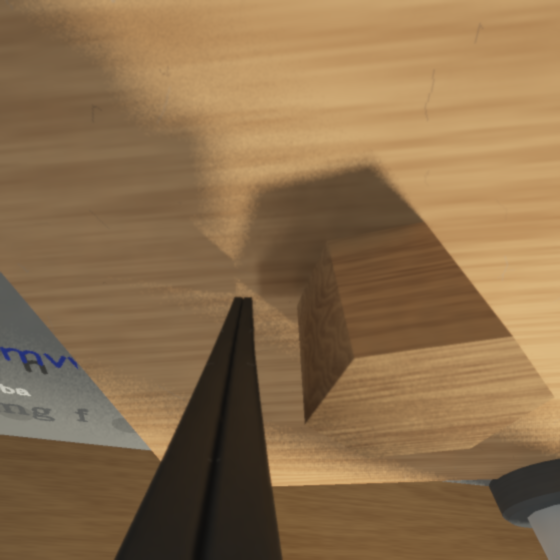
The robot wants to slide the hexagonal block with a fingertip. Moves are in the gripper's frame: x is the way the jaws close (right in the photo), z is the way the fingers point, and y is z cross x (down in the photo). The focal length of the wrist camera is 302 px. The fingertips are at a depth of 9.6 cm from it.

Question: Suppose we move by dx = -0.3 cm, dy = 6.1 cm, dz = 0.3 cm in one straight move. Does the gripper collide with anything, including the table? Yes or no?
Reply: No

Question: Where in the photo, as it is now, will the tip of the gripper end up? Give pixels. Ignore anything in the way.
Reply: (247, 401)
